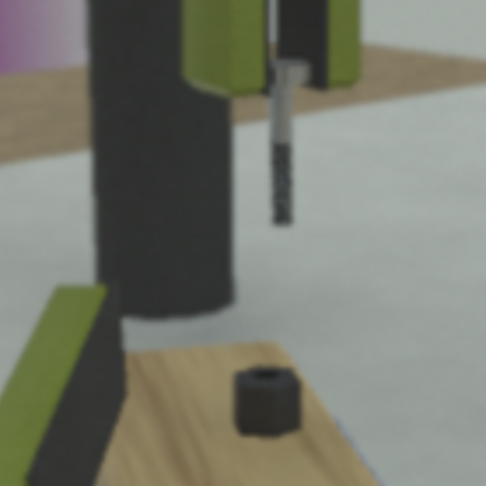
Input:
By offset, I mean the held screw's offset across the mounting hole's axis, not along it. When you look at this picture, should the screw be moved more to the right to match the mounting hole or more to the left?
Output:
left
